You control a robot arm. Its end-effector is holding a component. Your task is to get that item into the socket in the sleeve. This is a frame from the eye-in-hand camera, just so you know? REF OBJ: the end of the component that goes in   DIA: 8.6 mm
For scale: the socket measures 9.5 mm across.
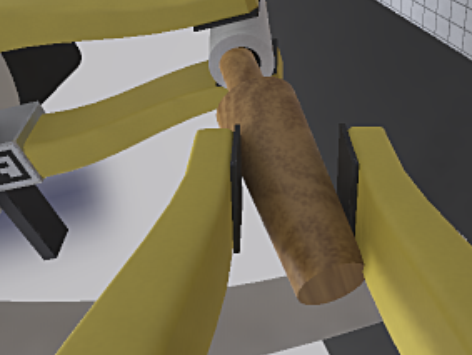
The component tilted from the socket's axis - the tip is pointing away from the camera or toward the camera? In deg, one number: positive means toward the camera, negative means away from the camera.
10
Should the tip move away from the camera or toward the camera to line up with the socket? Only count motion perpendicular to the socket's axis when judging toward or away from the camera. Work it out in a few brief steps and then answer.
Tip at (236, 61), socket at (241, 63)
Gap along the axis ≈ 3.4 mm
Pushed straight in, it lands at (236, 54)
Its miss has a component of 10.1 px toward the camera
Scale that way ≈ 3.58 px/mm
Offset = 10.1 / 3.58 = 2.8 mm
Answer: away
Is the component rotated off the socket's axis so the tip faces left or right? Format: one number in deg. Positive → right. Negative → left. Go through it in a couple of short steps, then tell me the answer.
Tip at (236, 61)
50 mm back along its center line: (312, 236)
If it were straight, that would be at (242, 215)
The difference has a component of 71.1 px right
At about 5.92 px/mm, that's 71.1 / 5.92 = 12.0 mm
Its tail end leans asin(12.0 / 50) = 14° that way, so its tip points left
Answer: -14
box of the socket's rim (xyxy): [222, 46, 260, 80]
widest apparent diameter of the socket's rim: 39 px
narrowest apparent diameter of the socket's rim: 33 px
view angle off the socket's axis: 30°
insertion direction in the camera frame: [-0.07, -0.57, 0.82]
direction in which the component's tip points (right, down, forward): [-0.31, -0.67, 0.67]
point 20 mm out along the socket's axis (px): (244, 110)
